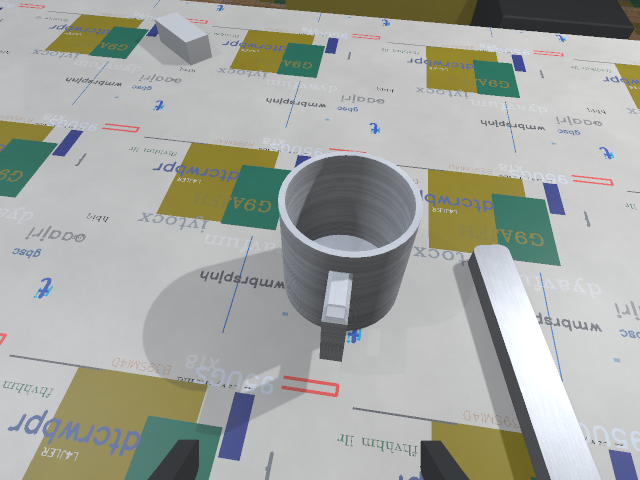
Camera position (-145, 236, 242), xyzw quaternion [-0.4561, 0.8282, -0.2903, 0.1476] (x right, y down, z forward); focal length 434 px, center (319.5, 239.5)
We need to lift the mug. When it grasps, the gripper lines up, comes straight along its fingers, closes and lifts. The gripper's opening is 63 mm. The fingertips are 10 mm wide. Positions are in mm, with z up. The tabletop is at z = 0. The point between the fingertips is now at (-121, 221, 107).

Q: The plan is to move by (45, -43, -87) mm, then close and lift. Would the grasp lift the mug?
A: No.

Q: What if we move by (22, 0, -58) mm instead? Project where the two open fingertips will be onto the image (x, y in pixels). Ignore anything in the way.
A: (206, 437) and (358, 438)

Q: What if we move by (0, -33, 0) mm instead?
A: (299, 390) and (501, 391)
